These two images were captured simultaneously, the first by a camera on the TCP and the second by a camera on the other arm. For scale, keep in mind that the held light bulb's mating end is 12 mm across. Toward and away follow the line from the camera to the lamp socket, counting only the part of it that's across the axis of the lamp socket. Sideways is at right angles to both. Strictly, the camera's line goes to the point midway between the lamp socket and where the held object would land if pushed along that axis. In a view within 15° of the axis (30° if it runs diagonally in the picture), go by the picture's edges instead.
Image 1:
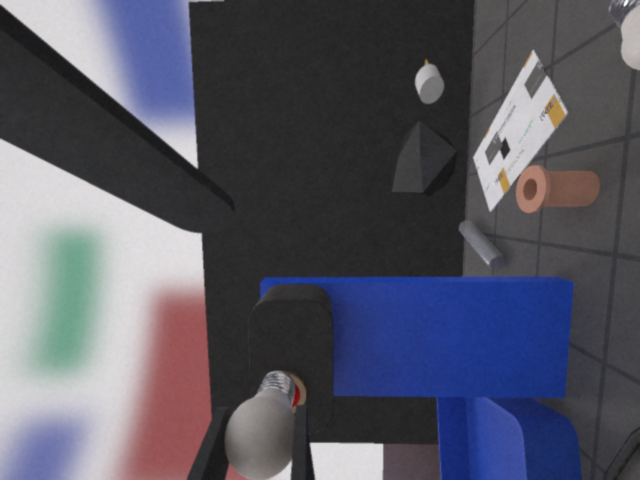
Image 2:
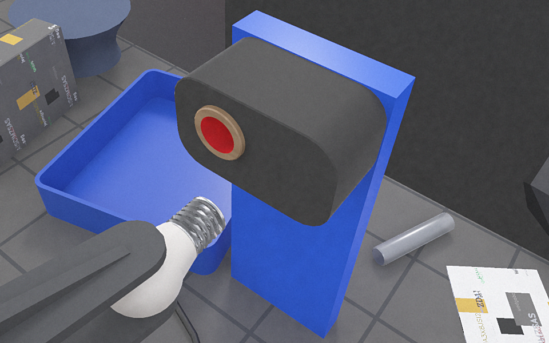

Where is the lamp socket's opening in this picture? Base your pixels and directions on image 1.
[284, 394]
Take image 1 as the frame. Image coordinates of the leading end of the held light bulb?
[278, 386]
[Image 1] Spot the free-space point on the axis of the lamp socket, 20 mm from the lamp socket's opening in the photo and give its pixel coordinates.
[277, 425]
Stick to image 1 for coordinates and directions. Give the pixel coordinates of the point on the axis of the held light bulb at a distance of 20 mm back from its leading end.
[265, 424]
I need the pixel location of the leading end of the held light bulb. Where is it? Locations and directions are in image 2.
[209, 213]
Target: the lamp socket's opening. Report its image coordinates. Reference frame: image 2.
[217, 135]
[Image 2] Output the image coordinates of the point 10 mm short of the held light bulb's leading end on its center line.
[183, 236]
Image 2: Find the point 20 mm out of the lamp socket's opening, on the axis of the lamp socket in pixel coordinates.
[171, 172]
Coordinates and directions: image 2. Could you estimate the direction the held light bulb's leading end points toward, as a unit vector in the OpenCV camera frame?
[0.57, -0.54, 0.62]
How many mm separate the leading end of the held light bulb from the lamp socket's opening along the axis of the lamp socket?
24 mm
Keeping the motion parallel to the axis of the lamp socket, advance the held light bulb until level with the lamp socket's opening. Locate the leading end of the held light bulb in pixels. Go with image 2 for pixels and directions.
[262, 163]
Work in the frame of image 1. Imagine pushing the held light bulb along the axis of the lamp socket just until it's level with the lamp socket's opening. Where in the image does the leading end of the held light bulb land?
[287, 355]
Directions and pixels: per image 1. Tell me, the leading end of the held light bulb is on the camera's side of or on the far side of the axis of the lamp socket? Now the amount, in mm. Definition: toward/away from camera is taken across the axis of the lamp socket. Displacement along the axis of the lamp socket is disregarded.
17 mm to the camera's side
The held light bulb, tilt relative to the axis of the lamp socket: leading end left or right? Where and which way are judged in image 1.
Right
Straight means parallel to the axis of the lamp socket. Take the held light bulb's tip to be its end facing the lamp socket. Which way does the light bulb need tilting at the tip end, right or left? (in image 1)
Left
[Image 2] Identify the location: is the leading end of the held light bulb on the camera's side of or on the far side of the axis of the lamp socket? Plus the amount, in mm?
8 mm to the camera's side
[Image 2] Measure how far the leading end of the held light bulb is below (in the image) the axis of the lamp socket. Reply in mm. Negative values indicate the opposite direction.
15
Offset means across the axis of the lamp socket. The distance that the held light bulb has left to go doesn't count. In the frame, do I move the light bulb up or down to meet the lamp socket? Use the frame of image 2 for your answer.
up
